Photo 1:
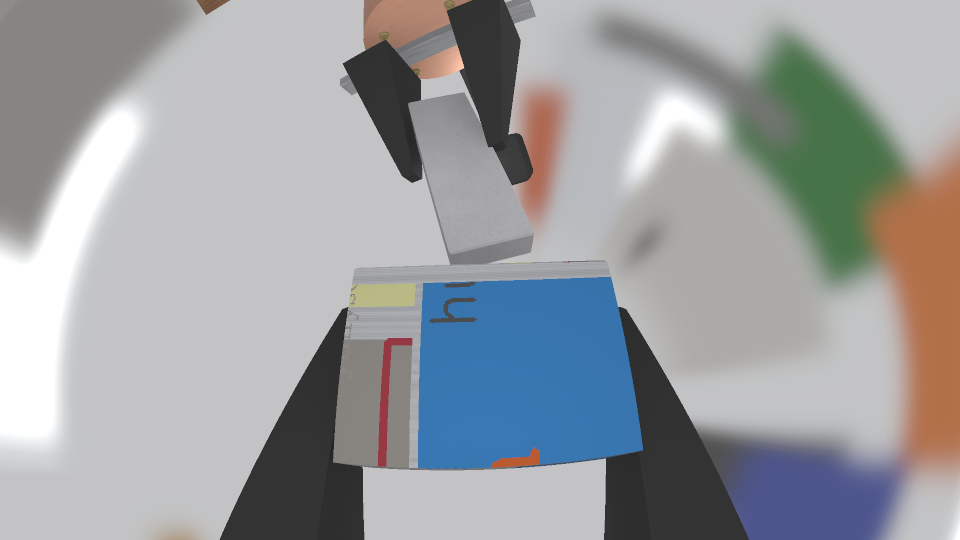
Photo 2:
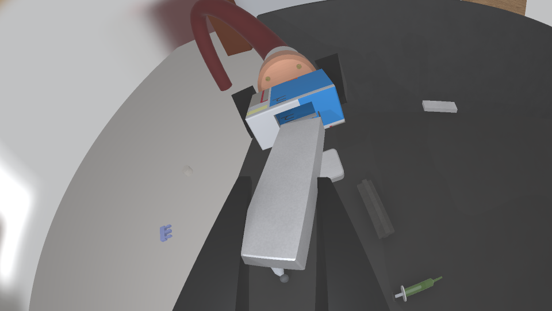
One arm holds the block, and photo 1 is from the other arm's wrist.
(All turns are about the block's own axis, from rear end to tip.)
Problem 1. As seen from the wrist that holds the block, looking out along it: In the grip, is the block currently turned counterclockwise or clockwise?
counterclockwise
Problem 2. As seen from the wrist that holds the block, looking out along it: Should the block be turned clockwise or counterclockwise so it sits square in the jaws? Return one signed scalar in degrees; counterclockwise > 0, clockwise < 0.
-22
